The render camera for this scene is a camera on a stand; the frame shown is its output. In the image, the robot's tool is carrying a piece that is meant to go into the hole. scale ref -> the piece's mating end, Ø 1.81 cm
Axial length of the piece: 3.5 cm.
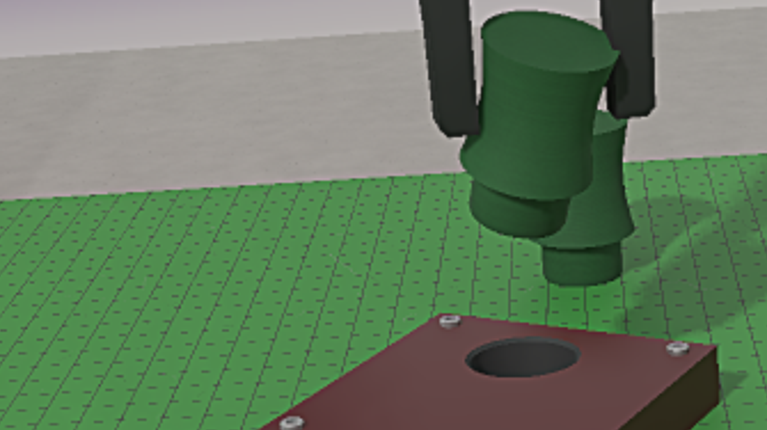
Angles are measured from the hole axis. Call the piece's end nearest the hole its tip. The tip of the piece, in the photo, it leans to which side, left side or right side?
left

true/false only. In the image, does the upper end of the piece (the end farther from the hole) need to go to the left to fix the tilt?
true

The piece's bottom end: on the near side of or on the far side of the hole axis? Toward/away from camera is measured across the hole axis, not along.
Near side

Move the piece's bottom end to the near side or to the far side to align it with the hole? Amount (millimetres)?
Far side, 6 mm

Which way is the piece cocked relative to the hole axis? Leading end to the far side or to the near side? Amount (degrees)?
Far side, 13°

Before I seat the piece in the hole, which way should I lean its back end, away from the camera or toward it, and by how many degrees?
Away from the camera, by 13 degrees.

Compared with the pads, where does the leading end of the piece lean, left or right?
Left

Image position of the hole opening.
(523, 356)

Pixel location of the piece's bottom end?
(516, 214)

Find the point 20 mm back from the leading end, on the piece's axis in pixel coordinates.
(535, 117)

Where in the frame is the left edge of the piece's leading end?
(470, 208)

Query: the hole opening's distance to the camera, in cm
40.5 cm

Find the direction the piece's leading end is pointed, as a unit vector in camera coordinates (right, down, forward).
[-0.14, 0.89, 0.44]

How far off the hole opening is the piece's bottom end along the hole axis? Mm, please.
30 mm

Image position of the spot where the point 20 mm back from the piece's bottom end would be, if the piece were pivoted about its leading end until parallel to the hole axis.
(508, 108)

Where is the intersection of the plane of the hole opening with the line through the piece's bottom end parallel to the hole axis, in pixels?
(528, 367)
